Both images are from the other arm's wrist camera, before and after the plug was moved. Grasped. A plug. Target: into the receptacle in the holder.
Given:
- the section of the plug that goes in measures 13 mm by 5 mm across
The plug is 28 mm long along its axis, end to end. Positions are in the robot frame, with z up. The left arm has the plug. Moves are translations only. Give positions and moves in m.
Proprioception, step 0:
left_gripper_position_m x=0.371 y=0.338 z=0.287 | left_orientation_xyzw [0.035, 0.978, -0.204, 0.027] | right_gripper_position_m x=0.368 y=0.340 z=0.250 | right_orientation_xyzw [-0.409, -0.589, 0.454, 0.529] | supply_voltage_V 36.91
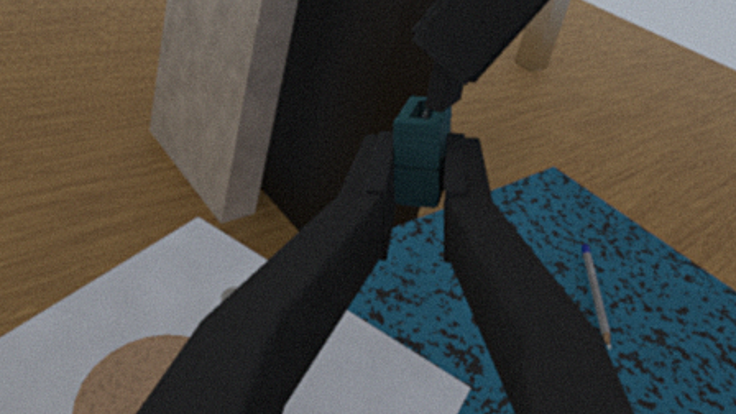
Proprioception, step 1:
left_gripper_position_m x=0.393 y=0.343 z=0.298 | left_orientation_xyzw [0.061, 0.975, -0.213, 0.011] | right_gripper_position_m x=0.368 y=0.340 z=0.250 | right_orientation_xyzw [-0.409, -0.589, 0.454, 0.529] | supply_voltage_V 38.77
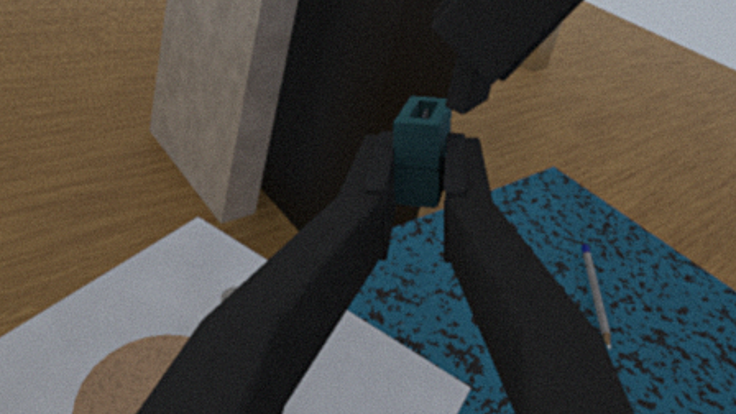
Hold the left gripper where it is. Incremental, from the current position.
x=0.000 y=0.000 z=0.000
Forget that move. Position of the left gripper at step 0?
x=0.371 y=0.338 z=0.287
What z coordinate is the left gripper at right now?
0.298 m
